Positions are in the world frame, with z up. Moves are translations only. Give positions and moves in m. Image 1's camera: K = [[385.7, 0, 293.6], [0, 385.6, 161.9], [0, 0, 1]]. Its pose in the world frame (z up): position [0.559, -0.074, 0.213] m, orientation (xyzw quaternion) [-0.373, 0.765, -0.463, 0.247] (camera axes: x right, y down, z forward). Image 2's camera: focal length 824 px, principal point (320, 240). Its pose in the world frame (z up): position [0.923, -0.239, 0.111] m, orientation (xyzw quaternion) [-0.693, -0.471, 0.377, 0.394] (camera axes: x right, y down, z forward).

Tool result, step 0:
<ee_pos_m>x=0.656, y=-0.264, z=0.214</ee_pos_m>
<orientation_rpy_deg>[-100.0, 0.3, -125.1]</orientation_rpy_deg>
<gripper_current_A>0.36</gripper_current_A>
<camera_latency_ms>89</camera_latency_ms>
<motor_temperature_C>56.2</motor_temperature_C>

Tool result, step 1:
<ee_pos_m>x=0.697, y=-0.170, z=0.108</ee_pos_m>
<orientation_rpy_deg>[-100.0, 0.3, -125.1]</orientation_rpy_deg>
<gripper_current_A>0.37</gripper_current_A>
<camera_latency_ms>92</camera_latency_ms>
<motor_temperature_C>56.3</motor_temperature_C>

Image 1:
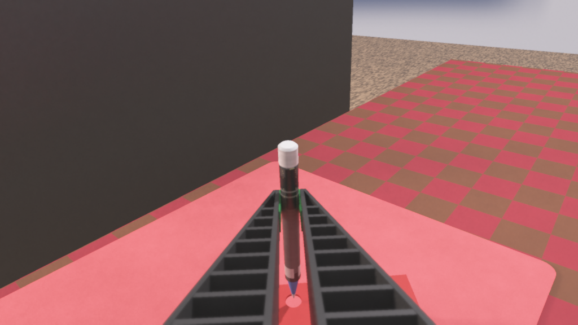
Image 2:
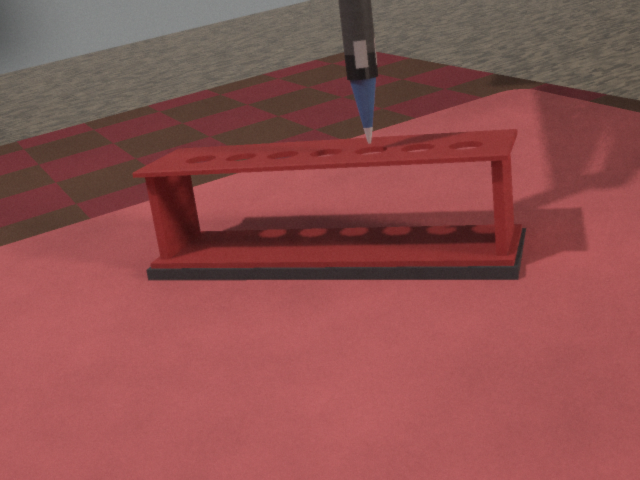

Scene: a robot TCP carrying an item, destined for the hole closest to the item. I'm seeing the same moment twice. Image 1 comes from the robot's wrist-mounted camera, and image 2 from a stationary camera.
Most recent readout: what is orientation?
[-100.0, 0.3, -125.1]

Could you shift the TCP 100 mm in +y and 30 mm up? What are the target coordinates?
x=0.697, y=-0.070, z=0.138
